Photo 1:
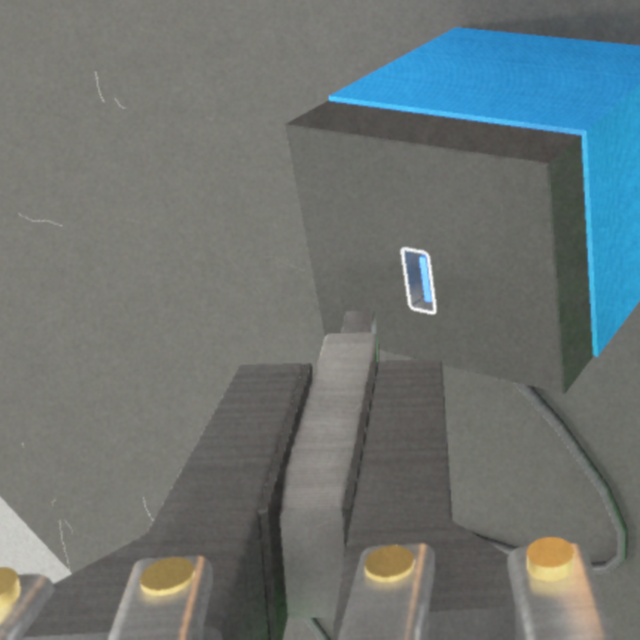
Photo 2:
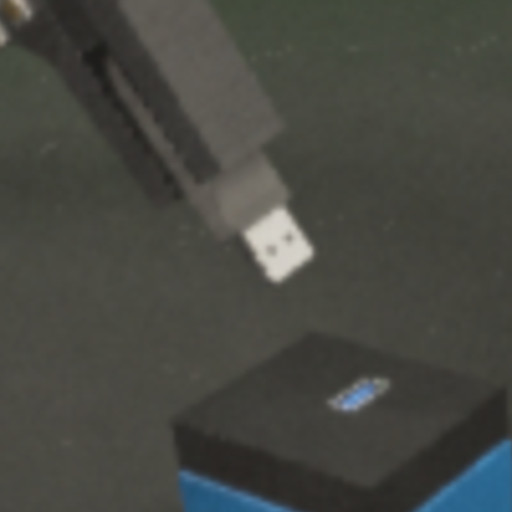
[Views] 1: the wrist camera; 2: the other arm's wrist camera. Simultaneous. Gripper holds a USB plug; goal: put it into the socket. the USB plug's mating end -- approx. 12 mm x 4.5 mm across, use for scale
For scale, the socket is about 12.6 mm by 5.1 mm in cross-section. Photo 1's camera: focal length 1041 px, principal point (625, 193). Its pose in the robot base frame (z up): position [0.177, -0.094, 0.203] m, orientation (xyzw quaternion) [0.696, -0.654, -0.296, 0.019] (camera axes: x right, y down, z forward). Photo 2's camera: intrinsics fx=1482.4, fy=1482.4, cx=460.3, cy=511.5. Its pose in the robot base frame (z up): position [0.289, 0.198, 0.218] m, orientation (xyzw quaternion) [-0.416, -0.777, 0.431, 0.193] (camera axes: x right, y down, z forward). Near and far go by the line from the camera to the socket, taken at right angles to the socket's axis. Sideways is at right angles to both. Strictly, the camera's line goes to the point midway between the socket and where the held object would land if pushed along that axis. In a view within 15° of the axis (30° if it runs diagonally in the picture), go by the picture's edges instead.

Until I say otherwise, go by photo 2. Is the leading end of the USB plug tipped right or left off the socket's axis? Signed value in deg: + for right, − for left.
26.9

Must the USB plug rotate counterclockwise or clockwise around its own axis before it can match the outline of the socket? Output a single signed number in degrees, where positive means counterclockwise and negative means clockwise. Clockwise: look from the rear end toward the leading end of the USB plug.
3.2
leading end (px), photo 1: (362, 344)
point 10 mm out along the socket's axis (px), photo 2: (355, 352)
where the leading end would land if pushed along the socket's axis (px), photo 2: (307, 396)
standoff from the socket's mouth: 29.5 mm
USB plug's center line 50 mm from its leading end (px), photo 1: (318, 545)
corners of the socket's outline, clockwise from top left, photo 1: (403, 249), (426, 254), (434, 311), (411, 307)
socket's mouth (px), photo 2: (359, 393)
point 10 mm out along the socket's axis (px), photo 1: (388, 307)
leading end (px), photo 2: (290, 271)
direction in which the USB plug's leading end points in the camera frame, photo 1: [-0.14, -0.32, 0.94]
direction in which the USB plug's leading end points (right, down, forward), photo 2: [0.53, 0.80, 0.29]
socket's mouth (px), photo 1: (419, 281)

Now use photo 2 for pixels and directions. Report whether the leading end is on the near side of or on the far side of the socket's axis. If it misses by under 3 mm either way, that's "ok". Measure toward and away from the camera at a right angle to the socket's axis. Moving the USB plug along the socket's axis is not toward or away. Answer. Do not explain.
ok
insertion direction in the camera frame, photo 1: [0.39, -0.41, 0.82]

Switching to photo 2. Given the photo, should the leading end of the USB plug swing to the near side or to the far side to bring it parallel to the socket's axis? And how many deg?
far side, 17.2°

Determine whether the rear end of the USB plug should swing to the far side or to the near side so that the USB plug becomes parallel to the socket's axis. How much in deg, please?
near side, 17.2°
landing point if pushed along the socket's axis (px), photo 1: (458, 258)
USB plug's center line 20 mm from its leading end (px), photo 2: (234, 187)

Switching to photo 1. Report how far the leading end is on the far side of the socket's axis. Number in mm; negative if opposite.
-11.3

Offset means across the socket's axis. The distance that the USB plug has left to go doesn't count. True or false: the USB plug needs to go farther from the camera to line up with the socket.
True
